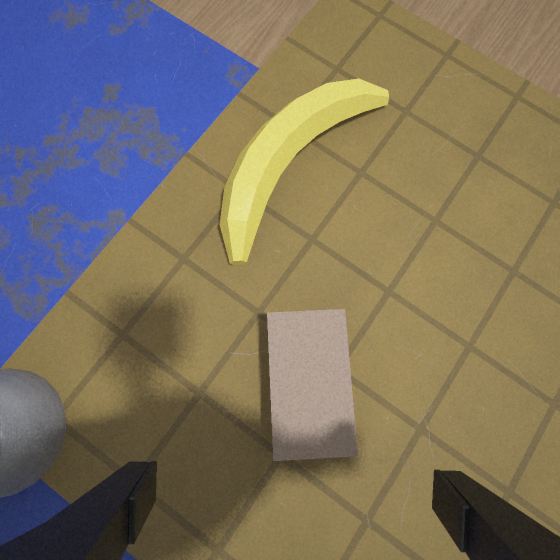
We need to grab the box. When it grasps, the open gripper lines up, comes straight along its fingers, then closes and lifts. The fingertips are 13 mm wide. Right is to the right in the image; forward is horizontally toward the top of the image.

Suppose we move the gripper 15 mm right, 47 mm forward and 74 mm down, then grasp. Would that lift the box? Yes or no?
Yes

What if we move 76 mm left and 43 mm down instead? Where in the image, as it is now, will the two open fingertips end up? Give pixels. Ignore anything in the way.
(3, 454) and (215, 460)

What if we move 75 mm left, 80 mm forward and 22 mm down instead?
(2, 257) and (217, 265)

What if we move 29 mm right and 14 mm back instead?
(246, 529) and (525, 536)

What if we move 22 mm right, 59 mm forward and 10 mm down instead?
(233, 303) and (465, 312)

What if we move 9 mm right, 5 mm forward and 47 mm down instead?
(207, 439) and (407, 445)

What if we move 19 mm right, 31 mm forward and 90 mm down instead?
(239, 377) and (396, 382)
